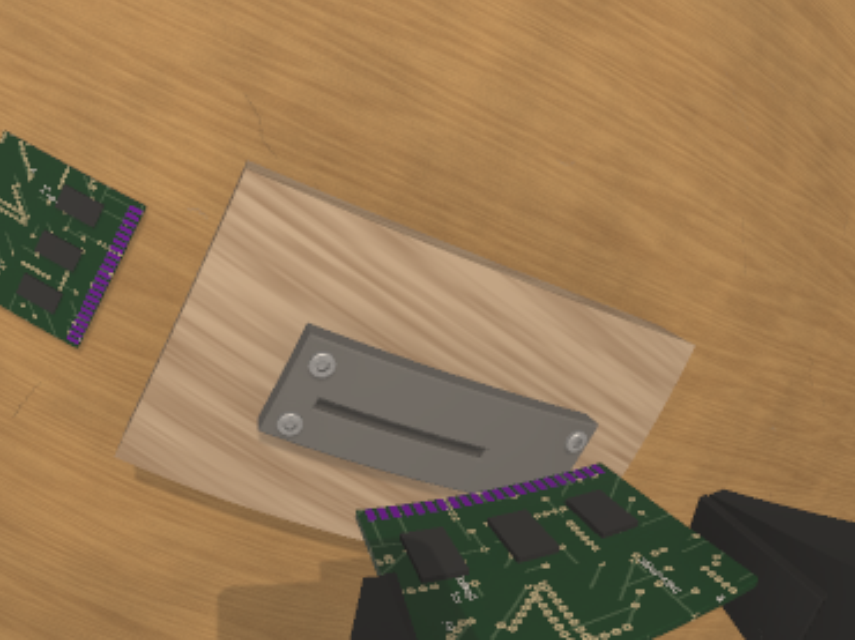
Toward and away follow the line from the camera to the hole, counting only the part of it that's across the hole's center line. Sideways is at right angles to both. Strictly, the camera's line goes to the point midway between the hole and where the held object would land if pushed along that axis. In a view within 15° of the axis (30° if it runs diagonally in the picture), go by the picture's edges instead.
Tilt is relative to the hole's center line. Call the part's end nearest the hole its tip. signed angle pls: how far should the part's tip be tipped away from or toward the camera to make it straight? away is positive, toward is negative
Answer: -4°
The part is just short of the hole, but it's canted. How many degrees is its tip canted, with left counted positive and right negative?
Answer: +5°
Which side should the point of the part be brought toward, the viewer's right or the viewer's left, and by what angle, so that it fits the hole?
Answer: The viewer's right, 5°
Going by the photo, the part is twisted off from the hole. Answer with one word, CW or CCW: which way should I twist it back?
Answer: CW
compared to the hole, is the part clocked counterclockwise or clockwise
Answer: counterclockwise
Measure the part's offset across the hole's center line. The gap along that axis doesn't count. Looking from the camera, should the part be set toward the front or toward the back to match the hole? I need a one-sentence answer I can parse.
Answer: It should be set toward the back.
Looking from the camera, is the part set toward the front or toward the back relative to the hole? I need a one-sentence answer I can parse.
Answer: It is set toward the front.
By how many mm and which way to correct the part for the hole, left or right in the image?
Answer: 9.1 mm left
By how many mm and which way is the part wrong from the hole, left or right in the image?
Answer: 9.1 mm right
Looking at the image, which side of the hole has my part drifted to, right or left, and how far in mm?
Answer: Right, 9.1 mm
